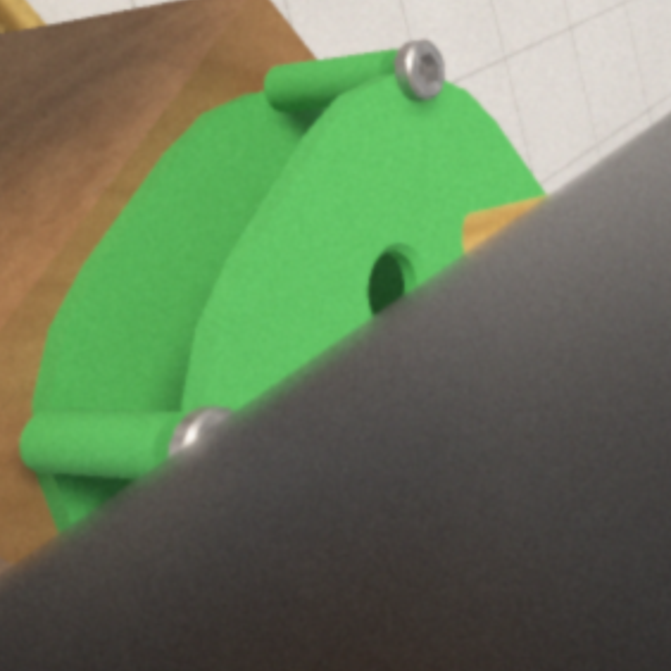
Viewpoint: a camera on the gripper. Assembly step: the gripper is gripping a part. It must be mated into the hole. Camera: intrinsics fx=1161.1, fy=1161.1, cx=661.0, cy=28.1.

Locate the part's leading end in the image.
[478, 251]
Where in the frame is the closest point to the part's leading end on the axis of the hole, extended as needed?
[534, 285]
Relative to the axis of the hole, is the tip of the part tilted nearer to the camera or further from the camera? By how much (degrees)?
16° nearer
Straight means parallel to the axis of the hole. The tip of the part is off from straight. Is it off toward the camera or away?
toward
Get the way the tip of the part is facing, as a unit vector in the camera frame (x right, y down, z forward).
[-0.96, 0.24, 0.15]
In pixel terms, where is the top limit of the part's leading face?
[471, 213]
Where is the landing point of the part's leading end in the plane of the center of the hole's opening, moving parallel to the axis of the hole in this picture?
[337, 257]
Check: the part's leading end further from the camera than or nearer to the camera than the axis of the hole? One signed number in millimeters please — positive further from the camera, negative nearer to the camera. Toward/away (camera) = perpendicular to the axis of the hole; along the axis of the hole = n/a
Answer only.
-8.3
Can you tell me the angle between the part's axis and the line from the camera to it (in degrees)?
70
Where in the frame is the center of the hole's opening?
[398, 289]
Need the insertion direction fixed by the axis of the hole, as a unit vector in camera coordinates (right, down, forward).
[-0.89, 0.12, 0.44]
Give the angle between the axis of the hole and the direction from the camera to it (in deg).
50
